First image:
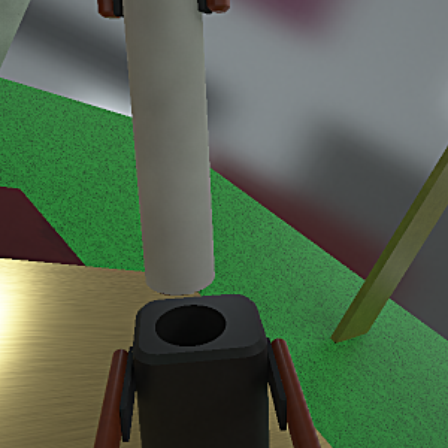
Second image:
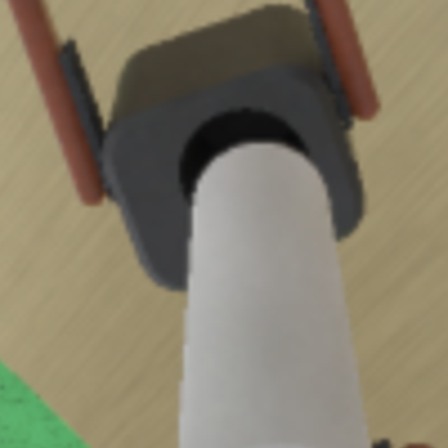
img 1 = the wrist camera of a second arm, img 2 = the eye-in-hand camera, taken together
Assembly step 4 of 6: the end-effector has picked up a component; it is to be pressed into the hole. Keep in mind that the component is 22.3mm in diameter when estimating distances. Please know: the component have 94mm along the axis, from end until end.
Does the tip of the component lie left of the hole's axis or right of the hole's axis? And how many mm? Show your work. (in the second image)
Tip at [261, 205], hole at [245, 171]
Gap along the axis ≈ 16.1 mm
Pushed straight in, it lands at [259, 170]
Its miss has a component of 14.0 px right
Scale that way ≈ 5.68 px/mm
Offset = 14.0 / 5.68 = 2.5 mm
Final answer: 2.5 mm right

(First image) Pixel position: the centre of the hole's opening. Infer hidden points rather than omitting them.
[190, 324]

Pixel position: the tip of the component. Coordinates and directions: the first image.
[180, 279]

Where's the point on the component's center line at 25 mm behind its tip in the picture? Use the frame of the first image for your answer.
[175, 206]

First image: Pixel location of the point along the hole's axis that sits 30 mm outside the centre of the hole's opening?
[185, 239]

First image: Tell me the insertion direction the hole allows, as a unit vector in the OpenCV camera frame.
[0.05, 0.97, 0.23]

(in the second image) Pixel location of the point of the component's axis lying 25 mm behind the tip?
[264, 267]

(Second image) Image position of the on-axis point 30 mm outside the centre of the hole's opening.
[247, 239]

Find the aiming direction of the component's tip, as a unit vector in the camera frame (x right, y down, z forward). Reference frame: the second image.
[-0.04, -0.17, 0.98]

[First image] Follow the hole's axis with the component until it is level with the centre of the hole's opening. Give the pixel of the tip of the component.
[183, 323]

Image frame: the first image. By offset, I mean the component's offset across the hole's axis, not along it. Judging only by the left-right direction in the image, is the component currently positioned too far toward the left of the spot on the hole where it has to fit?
Yes
